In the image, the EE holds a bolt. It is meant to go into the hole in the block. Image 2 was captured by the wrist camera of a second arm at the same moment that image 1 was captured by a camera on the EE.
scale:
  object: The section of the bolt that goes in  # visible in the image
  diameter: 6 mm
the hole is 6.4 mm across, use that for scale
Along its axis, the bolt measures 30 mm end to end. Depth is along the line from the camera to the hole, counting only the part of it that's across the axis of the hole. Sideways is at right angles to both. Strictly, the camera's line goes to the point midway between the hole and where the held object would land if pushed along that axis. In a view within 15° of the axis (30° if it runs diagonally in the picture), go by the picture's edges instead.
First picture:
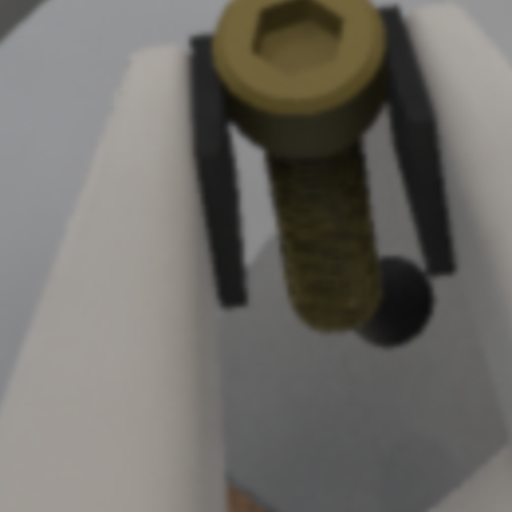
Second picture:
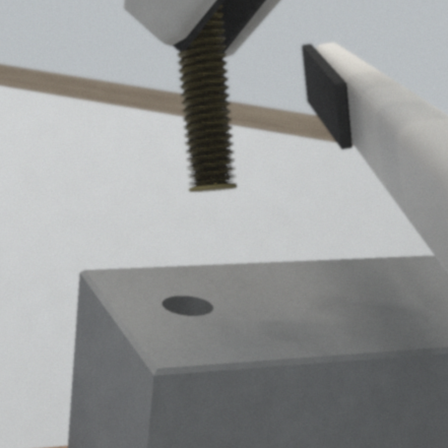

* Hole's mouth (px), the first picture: [389, 301]
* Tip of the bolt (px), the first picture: [334, 294]
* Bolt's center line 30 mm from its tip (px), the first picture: [297, 37]
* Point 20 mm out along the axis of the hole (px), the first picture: [310, 254]
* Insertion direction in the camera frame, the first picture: [0.25, 0.13, 0.96]
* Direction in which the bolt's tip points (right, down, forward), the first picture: [0.06, 0.44, 0.89]
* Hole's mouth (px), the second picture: [187, 305]
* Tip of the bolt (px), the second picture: [213, 190]
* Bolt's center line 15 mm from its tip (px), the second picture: [202, 63]
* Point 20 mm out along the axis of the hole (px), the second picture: [203, 147]
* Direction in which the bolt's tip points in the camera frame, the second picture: [0.08, 1.00, -0.03]
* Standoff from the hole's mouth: 15.2 mm
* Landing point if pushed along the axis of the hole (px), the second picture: [200, 309]
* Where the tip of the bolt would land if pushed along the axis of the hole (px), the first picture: [393, 326]
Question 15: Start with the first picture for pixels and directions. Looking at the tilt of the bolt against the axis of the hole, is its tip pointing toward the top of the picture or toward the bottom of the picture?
Down
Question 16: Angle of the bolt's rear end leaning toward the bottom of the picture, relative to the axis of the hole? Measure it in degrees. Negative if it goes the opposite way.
-22
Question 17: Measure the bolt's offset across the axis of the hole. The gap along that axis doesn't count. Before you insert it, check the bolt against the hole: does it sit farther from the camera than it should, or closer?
Closer
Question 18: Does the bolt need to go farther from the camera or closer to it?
Farther from the camera, by 1.1 mm.
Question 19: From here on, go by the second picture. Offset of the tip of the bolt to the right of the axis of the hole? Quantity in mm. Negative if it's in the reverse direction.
1.6
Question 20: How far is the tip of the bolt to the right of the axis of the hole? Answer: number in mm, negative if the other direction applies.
1.6
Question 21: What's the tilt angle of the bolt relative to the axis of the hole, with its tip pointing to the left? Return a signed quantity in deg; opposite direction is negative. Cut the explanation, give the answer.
-11
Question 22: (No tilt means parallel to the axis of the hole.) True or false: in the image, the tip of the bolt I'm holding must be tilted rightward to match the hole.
False
